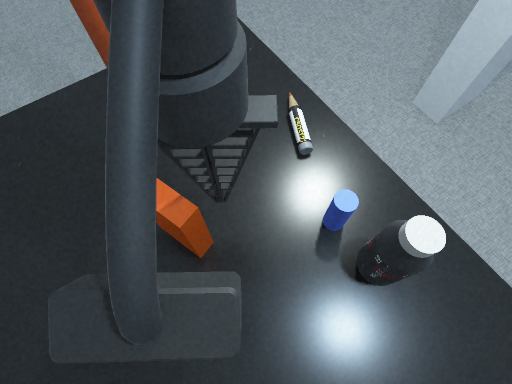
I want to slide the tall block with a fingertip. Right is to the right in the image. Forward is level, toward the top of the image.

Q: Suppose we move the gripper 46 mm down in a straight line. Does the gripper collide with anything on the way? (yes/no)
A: no
